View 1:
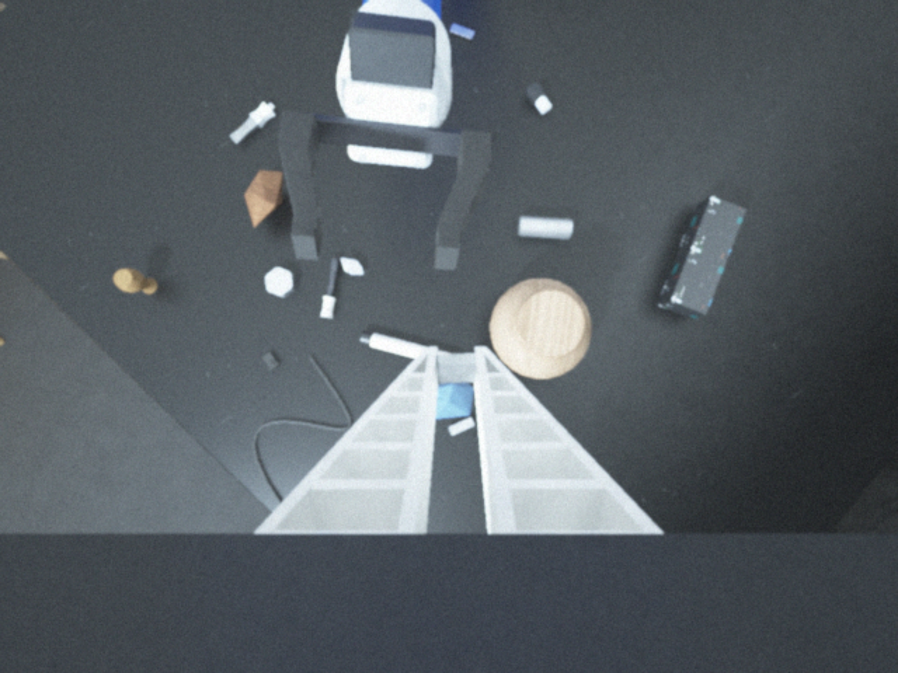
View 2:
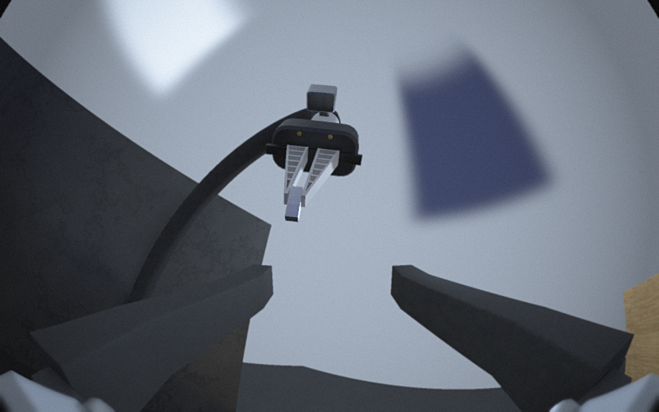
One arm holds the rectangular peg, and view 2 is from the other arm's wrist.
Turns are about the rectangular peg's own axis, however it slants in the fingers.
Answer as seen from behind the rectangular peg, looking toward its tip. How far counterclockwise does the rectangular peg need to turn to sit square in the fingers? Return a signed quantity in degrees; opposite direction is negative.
-2
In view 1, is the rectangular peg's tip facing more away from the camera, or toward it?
away
